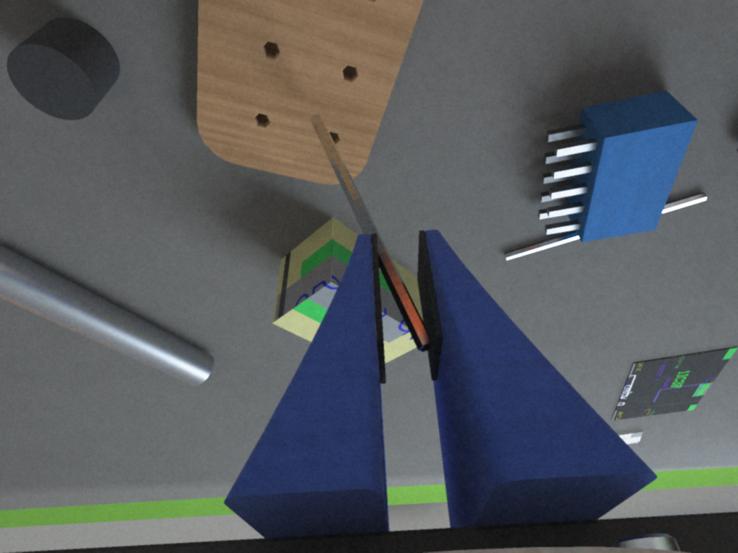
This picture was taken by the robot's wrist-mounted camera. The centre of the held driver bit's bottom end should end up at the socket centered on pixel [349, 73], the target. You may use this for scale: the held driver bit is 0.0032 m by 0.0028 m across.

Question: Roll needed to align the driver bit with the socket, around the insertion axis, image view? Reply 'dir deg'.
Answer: cw 20

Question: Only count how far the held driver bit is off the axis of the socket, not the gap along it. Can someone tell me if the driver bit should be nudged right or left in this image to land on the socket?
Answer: It should be nudged right.

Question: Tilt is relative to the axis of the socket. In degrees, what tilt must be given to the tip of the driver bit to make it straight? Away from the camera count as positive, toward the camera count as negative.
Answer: +4°

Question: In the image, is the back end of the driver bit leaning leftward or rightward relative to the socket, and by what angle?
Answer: Rightward, 19°

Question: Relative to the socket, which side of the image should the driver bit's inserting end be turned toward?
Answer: Right

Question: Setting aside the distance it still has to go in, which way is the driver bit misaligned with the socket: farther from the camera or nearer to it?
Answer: Farther
